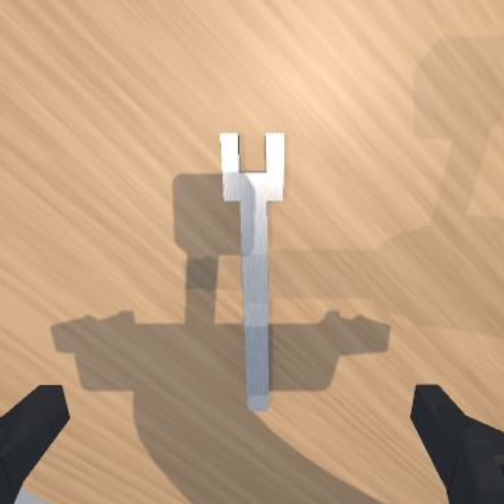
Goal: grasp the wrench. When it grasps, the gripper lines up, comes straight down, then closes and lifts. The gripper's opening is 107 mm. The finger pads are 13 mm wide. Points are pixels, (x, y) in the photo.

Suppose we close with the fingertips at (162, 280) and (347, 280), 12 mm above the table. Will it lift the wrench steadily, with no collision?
No.
